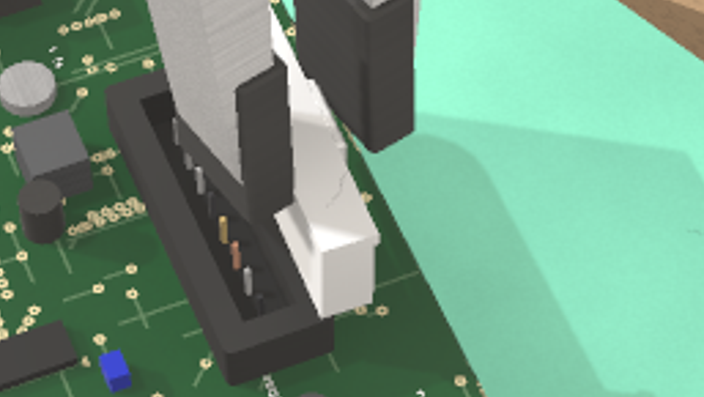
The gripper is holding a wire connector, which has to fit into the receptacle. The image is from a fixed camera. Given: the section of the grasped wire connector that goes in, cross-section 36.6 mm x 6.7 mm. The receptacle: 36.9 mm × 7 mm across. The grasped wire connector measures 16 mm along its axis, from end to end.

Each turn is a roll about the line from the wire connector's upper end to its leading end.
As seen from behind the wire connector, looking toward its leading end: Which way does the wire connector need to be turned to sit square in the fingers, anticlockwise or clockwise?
Anticlockwise

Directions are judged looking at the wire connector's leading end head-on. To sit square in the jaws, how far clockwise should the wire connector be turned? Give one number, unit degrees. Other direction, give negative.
15

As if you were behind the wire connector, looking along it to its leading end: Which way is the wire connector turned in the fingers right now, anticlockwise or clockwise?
Clockwise
